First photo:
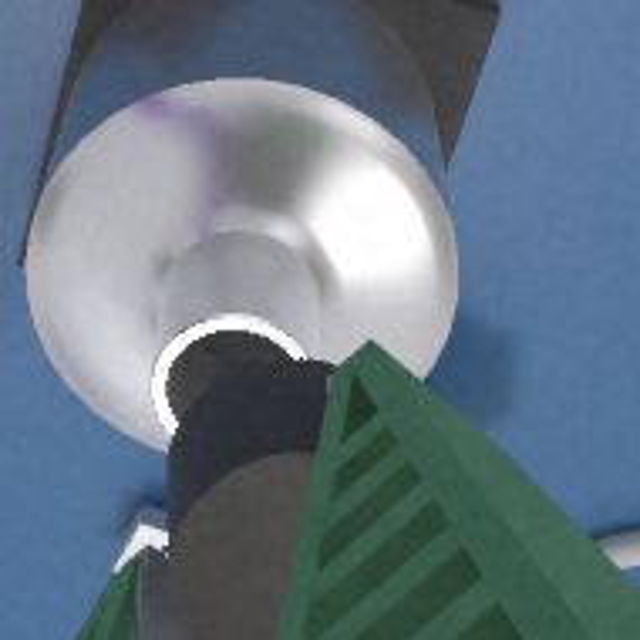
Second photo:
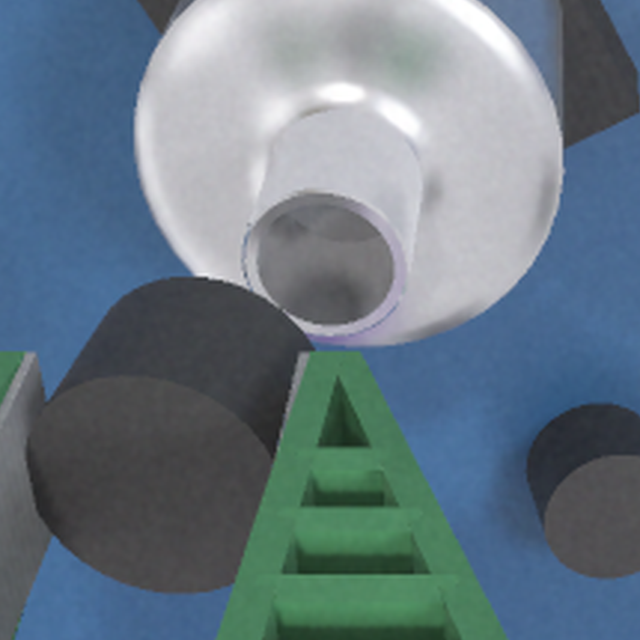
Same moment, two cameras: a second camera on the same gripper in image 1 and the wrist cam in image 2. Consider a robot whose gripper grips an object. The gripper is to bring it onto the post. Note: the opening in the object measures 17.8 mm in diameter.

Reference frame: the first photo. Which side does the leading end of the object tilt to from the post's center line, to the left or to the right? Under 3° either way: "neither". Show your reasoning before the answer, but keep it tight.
Leading end at (289, 468)
10 mm back along its center line: (298, 525)
If it were straight, that would be at (288, 532)
The difference has a component of 9.4 px to the right
At about 11.92 px/mm, that's 9.4 / 11.92 = 0.8 mm
Its tail end leans asin(0.8 / 10) = 5° that way, so its leading end points to the left
So: Left

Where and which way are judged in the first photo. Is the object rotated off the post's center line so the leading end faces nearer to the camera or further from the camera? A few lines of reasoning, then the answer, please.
If it were straight, the object would be seen about 32° from end-on
It's seen about 29° from end-on
Its tail end leans 32 - 29 = 3° nearer to the camera, so its leading end points further from the camera
So: Further

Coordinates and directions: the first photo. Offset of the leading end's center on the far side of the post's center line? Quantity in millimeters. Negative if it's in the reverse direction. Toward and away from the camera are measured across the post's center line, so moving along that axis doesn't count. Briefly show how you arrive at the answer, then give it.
The first photo: leading end at (289, 468), post at (234, 390)
The second photo: leading end at (210, 382), post at (325, 266)
Let g be the gap along the axis, d the offset away from the first photo's camera, and s the offset to the right in the first photo
s ≈ 5.5 mm
In the first photo it looks 6.5 mm out along the axis: 0.5 g + 0.86 d - 0.02 s = 6.5
In the second photo it looks 12.7 mm out along the axis: 0.49 g - 0.73 d - 0.48 s = 12.7
Solving: g = 22.9 mm, d = -5.6 mm
So: -5.6
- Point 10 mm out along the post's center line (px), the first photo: (230, 443)
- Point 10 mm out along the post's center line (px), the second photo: (314, 315)
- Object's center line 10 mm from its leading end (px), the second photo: (179, 442)
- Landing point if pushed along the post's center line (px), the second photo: (248, 261)
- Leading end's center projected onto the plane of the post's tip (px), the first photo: (291, 343)
